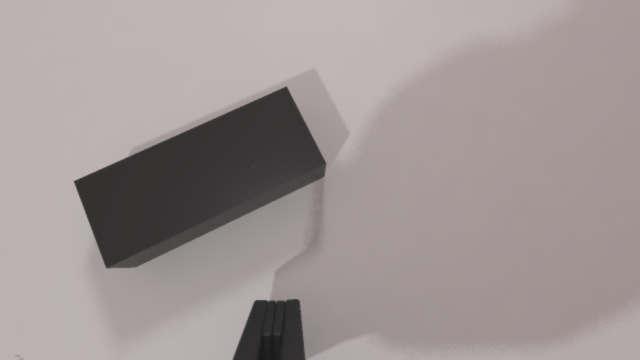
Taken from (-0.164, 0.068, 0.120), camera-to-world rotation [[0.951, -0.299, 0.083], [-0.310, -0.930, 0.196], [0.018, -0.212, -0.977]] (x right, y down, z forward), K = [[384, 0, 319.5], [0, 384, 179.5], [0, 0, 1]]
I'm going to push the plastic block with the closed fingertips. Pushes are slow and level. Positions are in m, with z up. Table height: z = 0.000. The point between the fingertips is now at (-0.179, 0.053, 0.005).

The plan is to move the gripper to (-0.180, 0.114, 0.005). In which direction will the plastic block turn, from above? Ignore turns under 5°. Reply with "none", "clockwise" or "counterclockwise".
counterclockwise

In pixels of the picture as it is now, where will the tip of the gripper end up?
(219, 137)

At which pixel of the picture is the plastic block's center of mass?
(209, 178)
